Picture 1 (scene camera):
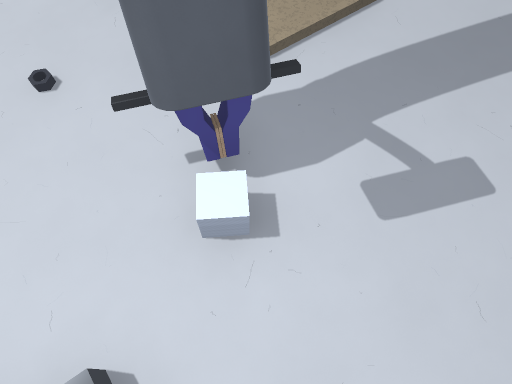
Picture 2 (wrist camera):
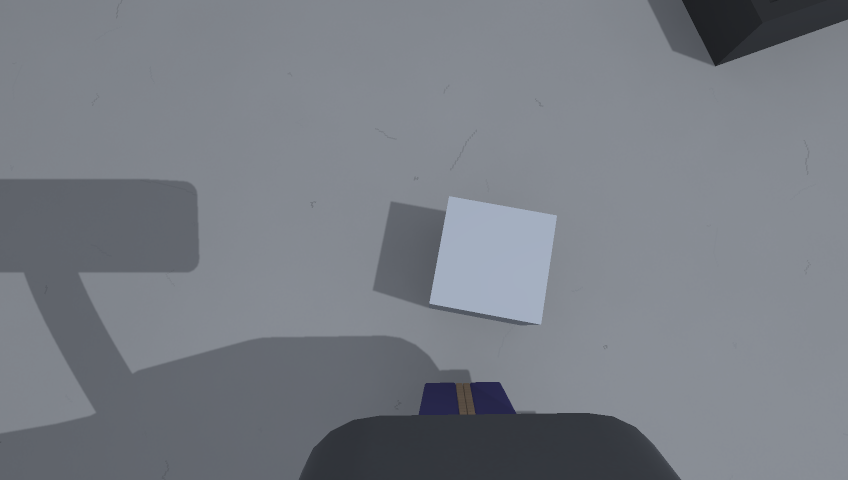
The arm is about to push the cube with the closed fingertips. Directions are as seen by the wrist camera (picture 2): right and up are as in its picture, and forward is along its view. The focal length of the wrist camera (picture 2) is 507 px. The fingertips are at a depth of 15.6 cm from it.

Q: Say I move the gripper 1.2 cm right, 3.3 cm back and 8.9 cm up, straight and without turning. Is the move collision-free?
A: No

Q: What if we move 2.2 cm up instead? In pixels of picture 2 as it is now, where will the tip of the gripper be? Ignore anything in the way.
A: (462, 340)

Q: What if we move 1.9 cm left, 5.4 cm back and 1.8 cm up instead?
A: (389, 413)
